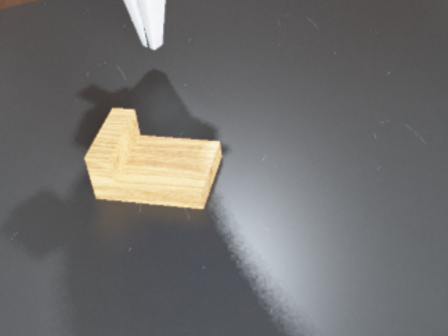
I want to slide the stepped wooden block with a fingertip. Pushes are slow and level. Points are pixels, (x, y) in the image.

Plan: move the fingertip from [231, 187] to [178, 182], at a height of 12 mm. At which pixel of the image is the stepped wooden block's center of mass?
[147, 163]

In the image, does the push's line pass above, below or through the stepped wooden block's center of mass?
Below it

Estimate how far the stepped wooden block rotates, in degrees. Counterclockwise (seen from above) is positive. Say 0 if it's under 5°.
-12
